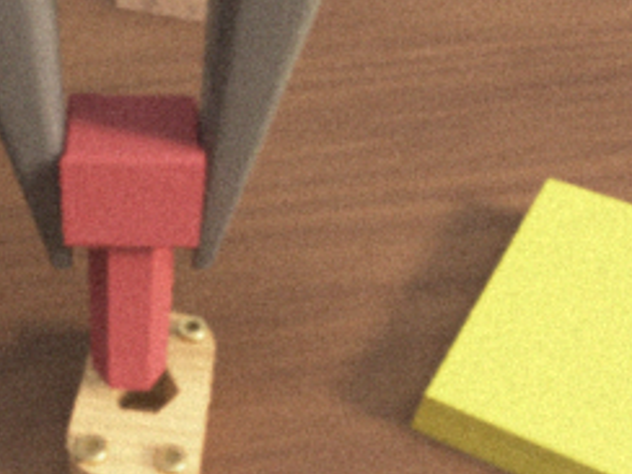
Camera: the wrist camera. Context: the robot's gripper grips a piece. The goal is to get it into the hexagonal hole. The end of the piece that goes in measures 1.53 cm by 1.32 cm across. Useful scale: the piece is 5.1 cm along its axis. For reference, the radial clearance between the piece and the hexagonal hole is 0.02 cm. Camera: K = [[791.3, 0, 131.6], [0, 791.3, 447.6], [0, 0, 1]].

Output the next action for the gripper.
Swing the piece's back end 5 degrees to the near side, pivoting on its tip. Turn it 9 degrees clockwise, as seen from its back end. Shift the piece 0.31 cm right. Then push it straight in.
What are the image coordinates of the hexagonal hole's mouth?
(143, 387)
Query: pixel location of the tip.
(128, 366)
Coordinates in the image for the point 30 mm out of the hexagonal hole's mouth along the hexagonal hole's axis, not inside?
(145, 276)
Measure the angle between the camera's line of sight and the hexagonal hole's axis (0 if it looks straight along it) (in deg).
41 degrees
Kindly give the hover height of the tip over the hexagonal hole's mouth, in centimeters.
0.61 cm
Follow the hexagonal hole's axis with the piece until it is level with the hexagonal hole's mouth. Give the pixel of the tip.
(128, 386)
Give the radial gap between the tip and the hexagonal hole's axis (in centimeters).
0.31 cm
